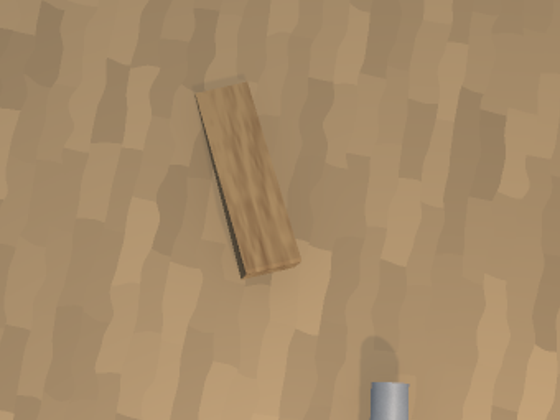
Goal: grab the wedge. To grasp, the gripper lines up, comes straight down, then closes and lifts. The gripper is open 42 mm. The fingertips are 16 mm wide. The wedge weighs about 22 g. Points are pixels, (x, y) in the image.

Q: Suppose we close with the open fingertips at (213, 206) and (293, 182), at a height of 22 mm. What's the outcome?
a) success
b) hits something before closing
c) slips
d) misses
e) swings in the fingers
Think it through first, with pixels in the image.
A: Way in: clear.
Between the pads: nothing. They close 6 mm short of it.
Answer: d
